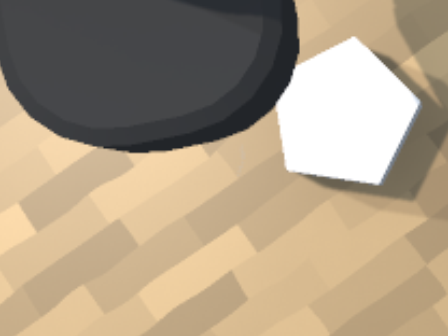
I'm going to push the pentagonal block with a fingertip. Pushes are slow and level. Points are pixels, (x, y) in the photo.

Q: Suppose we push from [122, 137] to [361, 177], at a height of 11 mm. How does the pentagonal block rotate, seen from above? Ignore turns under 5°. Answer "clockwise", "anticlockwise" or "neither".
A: anticlockwise

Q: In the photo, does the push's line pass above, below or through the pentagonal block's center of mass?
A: Below it

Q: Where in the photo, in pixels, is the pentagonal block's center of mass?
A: [345, 116]

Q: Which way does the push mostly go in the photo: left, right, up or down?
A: right
